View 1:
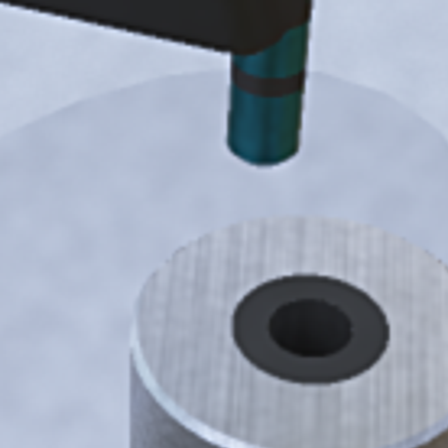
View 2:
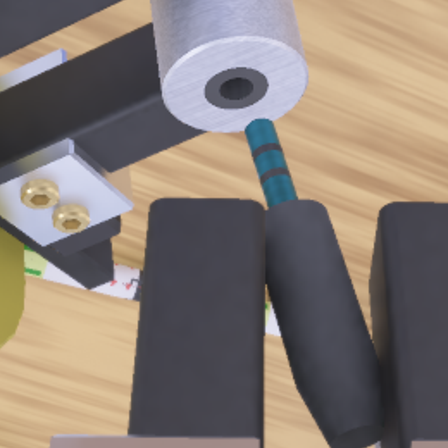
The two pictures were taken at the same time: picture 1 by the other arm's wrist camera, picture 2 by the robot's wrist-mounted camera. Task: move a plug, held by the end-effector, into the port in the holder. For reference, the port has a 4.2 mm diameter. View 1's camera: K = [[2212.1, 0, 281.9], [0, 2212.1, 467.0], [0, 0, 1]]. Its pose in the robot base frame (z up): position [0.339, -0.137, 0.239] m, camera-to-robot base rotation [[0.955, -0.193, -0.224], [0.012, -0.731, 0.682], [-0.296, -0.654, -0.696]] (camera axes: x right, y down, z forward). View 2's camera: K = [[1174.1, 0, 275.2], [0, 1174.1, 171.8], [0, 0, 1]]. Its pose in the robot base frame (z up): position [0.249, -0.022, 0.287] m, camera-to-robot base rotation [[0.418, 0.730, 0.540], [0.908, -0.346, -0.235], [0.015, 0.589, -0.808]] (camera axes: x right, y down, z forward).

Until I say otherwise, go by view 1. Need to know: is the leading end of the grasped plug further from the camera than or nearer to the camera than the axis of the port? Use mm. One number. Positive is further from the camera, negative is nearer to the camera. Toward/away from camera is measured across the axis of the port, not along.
3

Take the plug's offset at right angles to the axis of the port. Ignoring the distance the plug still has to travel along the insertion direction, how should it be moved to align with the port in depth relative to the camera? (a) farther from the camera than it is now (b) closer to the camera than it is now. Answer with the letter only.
b

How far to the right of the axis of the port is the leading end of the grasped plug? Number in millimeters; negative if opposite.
-3

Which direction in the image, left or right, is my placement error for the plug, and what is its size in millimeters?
Left, 3 mm
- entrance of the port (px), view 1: [310, 328]
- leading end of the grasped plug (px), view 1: [262, 152]
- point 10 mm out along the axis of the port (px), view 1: [324, 172]
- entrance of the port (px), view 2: [236, 88]
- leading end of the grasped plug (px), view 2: [258, 125]
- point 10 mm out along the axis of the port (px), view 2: [247, 154]
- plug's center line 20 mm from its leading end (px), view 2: [304, 269]
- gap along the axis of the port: 9 mm
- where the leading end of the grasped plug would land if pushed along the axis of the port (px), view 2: [247, 67]
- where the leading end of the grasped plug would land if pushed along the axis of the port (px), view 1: [254, 287]

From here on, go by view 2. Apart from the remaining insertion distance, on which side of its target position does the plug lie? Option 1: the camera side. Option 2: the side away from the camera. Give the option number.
1

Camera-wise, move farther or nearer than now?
Farther

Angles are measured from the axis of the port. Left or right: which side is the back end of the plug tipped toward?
Right

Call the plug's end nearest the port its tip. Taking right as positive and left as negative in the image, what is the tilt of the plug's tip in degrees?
-6°
